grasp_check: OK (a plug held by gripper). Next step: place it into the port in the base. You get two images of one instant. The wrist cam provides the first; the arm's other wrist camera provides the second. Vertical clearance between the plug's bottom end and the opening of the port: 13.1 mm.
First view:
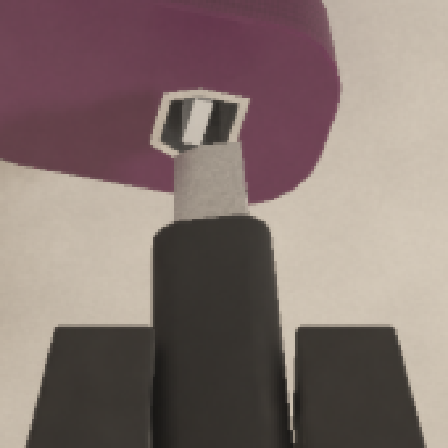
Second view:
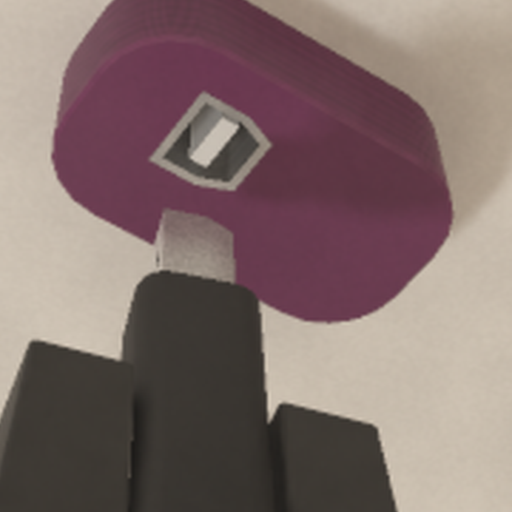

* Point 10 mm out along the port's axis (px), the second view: (214, 204)
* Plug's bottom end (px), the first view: (210, 171)
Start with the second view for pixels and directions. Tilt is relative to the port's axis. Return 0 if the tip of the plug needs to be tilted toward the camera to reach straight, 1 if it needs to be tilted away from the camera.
0
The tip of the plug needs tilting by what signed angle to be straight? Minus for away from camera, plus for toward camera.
+5°
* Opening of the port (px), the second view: (214, 147)
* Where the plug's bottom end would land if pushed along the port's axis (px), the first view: (208, 101)
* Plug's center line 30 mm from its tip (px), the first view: (221, 406)
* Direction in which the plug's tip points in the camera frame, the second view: [0.01, -0.39, 0.92]
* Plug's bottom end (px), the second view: (190, 247)
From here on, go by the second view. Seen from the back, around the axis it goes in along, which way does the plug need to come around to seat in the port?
Clockwise
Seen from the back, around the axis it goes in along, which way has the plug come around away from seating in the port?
Counterclockwise
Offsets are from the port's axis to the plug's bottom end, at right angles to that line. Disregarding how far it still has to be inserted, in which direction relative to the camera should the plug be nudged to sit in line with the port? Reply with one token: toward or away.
toward
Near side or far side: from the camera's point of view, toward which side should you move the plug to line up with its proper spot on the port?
Near side
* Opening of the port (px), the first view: (197, 126)
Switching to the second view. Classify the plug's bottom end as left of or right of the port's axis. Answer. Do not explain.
Left
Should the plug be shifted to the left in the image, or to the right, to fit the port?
It should be shifted to the right.
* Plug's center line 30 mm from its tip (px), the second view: (190, 459)
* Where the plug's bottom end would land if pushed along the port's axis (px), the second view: (192, 169)
